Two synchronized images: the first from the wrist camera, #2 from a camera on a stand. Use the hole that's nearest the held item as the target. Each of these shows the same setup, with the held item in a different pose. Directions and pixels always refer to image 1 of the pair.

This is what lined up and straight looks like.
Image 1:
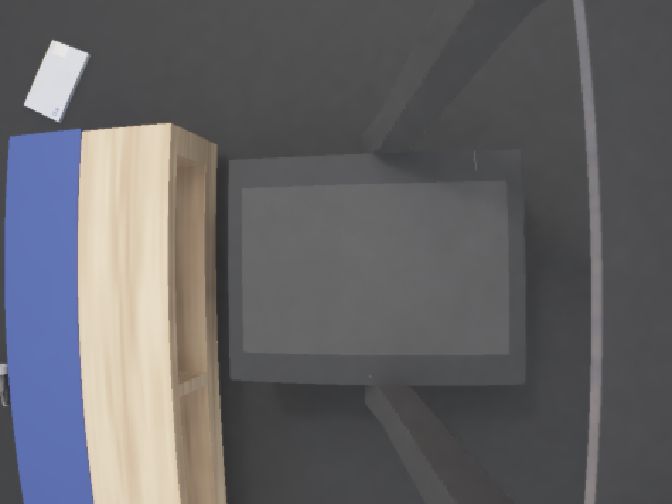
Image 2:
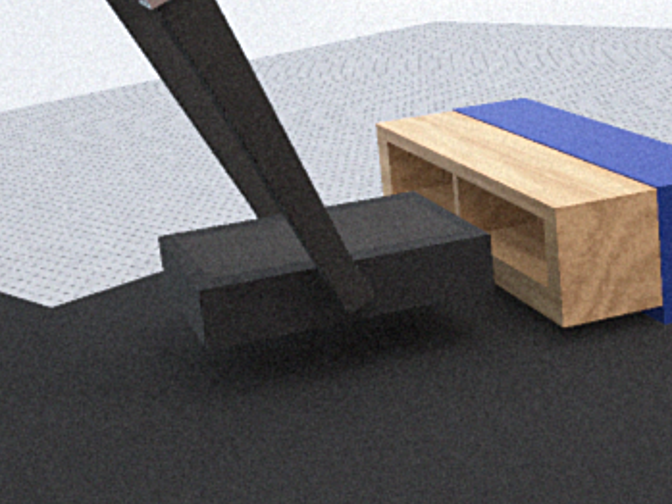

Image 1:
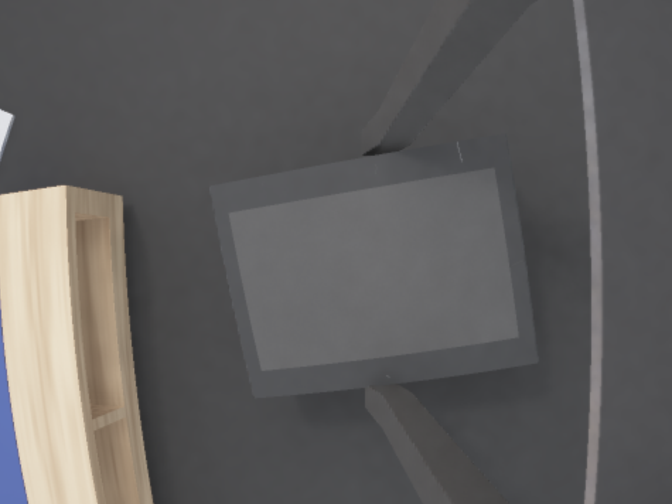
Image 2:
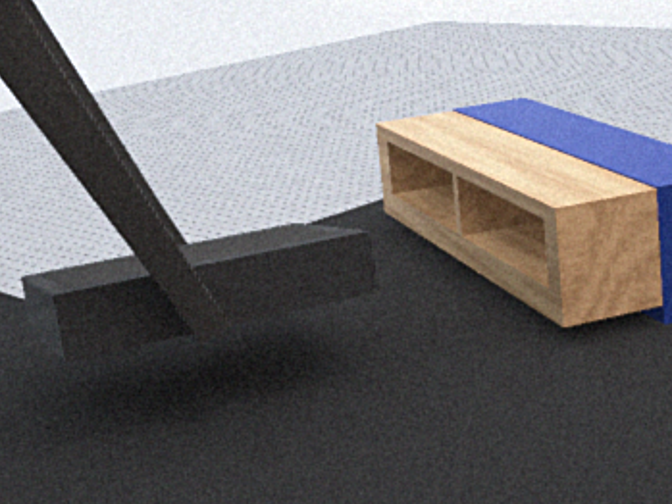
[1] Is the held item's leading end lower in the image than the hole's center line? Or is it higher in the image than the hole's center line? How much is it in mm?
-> higher, 6.6 mm
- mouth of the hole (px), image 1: [98, 314]
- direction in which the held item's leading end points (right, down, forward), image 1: [-0.98, 0.16, 0.12]
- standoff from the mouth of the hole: 58.2 mm
